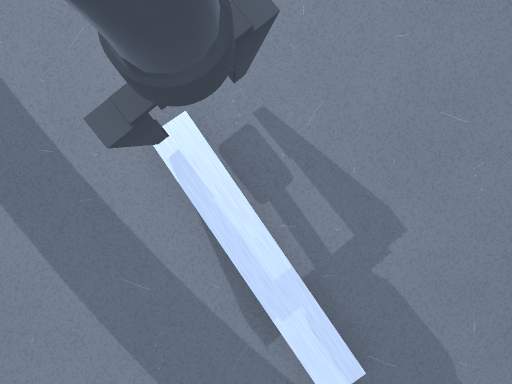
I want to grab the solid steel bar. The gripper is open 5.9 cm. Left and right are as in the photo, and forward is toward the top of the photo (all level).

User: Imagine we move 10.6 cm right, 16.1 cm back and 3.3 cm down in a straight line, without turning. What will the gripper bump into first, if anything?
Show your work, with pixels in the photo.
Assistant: Path of the gripper's tip: (198, 105) to (344, 329)
Height above the table: 2.9 cm to -0.4 cm
After 9.8 cm, a finger hits the solid steel bar at (237, 244).
Answer: The solid steel bar
